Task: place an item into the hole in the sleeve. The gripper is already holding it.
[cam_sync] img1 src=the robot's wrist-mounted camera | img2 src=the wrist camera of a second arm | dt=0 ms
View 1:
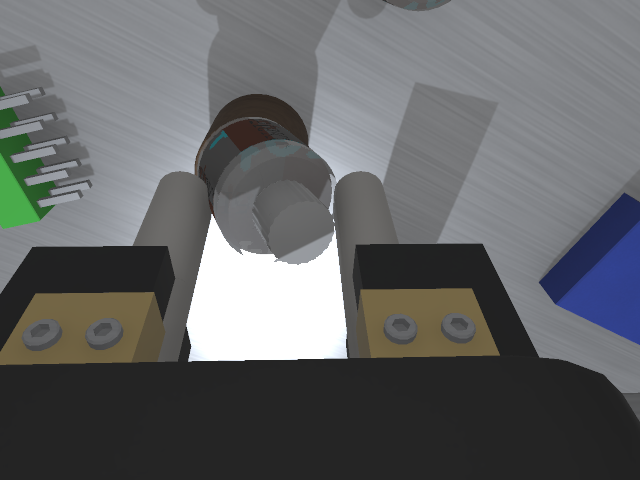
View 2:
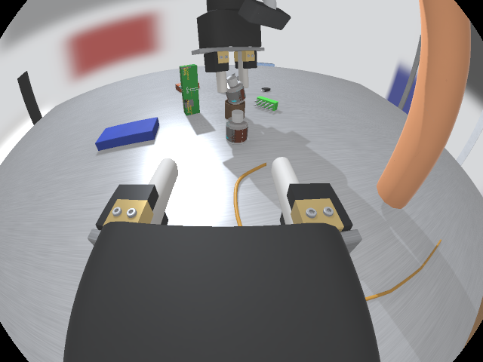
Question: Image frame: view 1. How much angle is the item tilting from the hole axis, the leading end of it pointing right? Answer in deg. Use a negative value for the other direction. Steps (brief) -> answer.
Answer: Leading end at (249, 167)
30 mm back along its center line: (283, 210)
If it were straight, that would be at (236, 219)
The difference has a component of 43.9 px right
At about 4.56 px/mm, that's 43.9 / 4.56 = 9.6 mm
Its tail end leans asin(9.6 / 30) = 19° that way, so its leading end points left
Answer: -19
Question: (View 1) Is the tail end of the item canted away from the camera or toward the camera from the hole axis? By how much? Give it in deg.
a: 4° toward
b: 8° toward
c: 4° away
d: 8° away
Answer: b
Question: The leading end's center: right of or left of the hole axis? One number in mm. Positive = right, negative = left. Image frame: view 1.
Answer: -1.6
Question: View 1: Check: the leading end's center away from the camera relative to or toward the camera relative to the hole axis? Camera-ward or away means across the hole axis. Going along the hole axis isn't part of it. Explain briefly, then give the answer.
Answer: View 1: leading end at (249, 167), hole at (252, 176)
View 2: leading end at (237, 99), hole at (235, 101)
Let g be the gap along the axis, d the offset away from view 1's camera, and s the offset to the right in view 1
s ≈ -1.6 mm
In view 1 it looks -2.3 mm out along the axis: 0.41 g + 0.91 d + 0.01 s = -2.3
In view 2 it looks 2.9 mm out along the axis: 0.94 g + 0.32 d - 0.15 s = 2.9
Solving: g = 4.4 mm, d = -4.5 mm
Answer: toward
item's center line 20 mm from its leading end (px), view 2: (234, 89)
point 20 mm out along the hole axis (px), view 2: (235, 90)
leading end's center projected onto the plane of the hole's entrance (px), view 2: (237, 102)
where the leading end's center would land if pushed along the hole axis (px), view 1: (250, 161)
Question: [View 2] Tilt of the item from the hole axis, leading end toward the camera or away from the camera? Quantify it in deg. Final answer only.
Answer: away, 15°
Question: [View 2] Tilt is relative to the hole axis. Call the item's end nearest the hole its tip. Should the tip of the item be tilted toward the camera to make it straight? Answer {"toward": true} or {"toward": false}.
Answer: {"toward": true}
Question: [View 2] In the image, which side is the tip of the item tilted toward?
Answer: Right
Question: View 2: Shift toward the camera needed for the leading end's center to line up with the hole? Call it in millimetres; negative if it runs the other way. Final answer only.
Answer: -3.4
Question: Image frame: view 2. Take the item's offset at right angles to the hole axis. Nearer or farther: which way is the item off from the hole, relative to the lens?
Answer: Nearer
